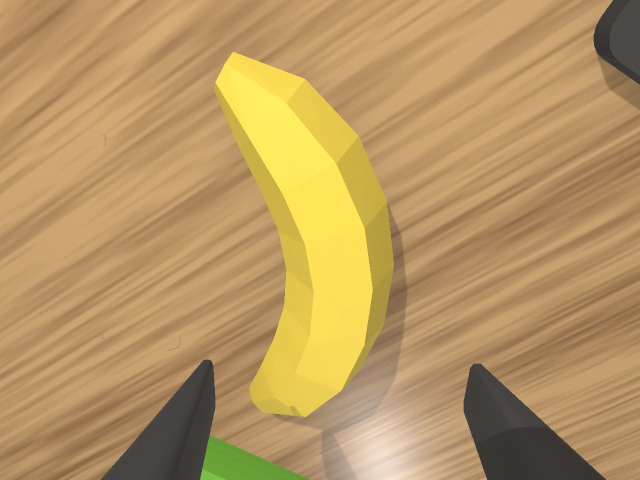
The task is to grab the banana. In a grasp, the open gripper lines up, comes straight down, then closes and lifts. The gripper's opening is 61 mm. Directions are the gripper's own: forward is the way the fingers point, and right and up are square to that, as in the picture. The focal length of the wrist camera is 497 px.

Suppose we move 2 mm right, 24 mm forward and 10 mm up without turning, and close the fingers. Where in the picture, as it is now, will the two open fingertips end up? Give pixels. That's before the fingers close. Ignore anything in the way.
(232, 296) and (452, 299)

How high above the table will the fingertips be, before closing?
33 mm

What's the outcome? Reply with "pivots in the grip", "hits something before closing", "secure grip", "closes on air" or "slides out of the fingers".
closes on air
